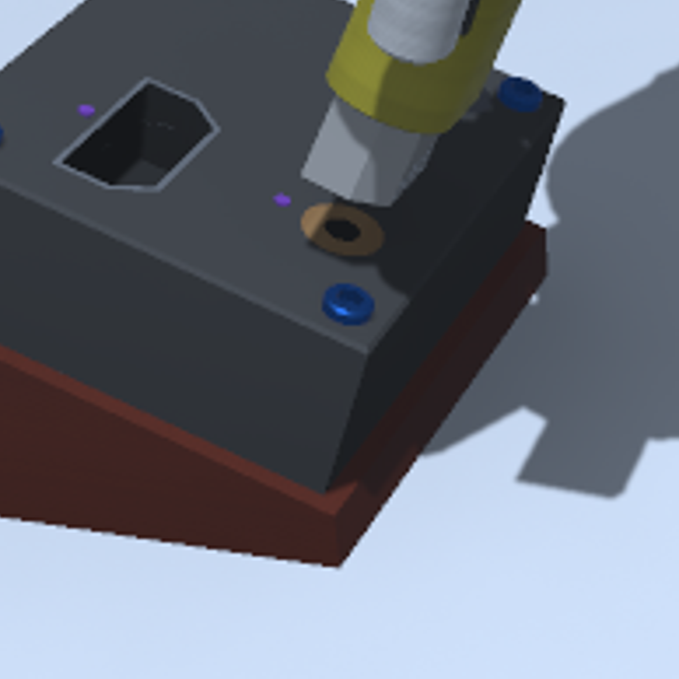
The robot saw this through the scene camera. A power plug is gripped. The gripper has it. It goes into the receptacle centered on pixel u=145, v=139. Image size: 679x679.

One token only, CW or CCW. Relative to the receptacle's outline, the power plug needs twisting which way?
CW
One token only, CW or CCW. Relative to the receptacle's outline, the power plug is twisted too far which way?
CCW
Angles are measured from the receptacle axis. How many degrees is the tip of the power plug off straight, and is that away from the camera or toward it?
11°, toward the camera
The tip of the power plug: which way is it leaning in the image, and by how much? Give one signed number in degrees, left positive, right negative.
7°
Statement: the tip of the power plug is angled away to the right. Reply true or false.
false
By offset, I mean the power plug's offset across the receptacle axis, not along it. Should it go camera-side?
No.
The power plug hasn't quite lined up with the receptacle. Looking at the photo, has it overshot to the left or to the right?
It has overshot to the right.
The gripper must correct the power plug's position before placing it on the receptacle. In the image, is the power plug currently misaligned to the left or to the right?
To the right
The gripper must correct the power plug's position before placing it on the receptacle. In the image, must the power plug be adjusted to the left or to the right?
To the left
